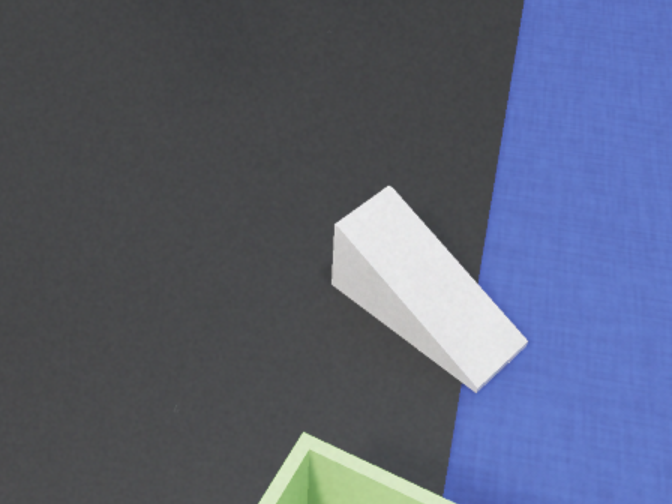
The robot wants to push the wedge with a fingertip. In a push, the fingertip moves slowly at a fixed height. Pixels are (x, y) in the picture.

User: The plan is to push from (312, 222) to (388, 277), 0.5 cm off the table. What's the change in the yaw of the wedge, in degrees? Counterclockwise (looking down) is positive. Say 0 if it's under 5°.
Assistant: 0

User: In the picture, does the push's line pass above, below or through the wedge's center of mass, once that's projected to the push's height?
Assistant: Through it
